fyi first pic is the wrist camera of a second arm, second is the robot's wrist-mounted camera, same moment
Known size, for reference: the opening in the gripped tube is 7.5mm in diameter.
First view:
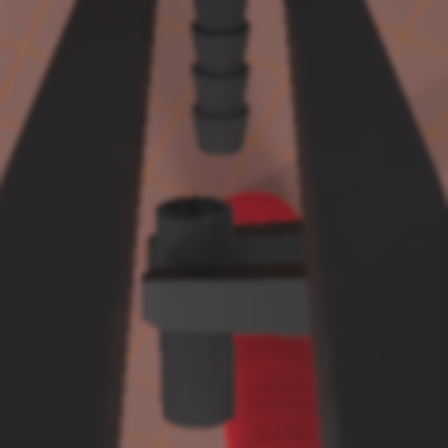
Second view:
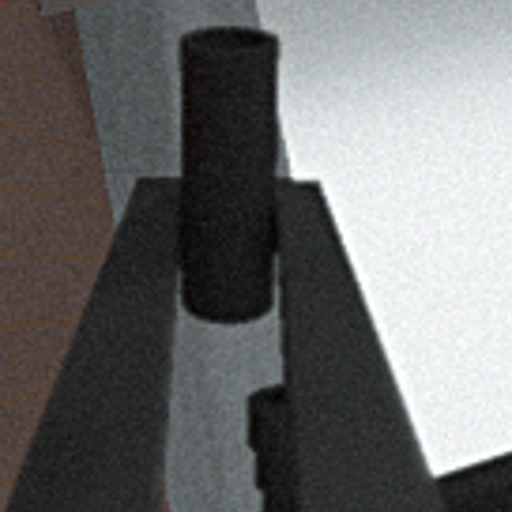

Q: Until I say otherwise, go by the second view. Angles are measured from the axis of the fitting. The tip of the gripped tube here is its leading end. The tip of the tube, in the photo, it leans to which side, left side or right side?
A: left
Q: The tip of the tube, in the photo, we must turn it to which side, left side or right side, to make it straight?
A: right
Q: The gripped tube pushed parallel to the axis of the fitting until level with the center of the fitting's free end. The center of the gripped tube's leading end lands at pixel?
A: (242, 387)
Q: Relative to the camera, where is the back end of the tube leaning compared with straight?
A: Toward the camera
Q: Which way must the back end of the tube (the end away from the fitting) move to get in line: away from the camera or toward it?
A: Away from the camera
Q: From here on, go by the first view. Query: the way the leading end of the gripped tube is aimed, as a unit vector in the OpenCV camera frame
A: [-0.01, -0.99, -0.12]
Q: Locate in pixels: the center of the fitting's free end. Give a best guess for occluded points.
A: (220, 145)
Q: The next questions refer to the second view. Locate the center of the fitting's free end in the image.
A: (272, 398)
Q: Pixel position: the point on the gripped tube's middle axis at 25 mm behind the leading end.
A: (229, 76)
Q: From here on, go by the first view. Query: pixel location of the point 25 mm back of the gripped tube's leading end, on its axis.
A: (198, 386)
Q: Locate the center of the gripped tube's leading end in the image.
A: (194, 206)
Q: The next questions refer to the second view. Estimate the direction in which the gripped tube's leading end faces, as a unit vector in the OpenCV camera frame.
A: [0.00, 0.92, 0.40]
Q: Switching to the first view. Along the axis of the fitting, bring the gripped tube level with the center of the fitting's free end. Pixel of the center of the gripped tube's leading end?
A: (193, 134)
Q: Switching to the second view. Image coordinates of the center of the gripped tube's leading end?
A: (227, 304)
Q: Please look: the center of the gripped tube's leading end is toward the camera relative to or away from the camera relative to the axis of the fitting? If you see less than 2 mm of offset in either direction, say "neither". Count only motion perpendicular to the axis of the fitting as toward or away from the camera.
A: away
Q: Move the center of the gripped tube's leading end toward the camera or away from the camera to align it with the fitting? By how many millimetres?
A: toward, 3.5 mm
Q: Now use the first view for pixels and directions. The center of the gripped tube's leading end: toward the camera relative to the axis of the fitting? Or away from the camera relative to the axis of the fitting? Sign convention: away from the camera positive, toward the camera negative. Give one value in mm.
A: +3.2
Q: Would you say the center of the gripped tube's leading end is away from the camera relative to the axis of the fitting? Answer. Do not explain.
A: yes
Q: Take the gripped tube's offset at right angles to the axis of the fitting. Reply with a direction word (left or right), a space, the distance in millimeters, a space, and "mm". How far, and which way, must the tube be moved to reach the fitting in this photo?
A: right 3.2 mm
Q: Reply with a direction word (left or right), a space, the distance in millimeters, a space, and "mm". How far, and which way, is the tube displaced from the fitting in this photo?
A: left 3.2 mm
